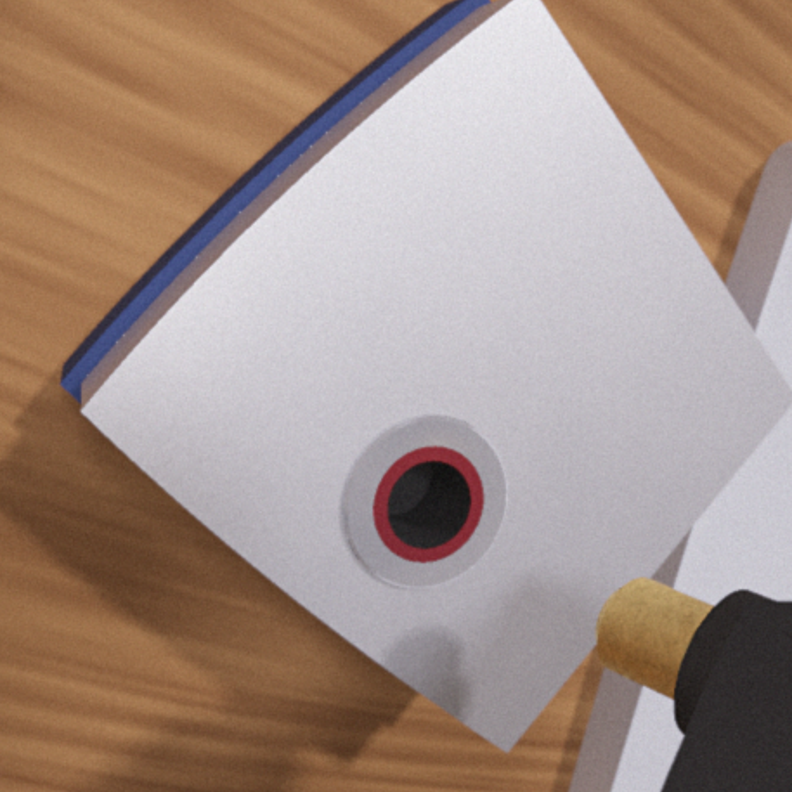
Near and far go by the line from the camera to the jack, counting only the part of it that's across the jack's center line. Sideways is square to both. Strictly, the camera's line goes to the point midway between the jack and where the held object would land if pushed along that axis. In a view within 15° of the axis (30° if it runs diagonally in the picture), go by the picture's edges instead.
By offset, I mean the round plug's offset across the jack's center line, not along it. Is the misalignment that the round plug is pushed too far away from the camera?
Yes
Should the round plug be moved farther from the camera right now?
No
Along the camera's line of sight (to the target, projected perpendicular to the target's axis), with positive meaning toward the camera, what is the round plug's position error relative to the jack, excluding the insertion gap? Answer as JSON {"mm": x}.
{"mm": -14.6}
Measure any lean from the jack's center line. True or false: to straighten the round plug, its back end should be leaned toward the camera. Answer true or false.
true
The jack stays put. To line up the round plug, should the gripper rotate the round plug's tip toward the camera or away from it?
Rotate the tip 16.4° away from the camera.
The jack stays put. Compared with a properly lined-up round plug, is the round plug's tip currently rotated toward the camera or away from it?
The tip is rotated 16.4° toward the camera.
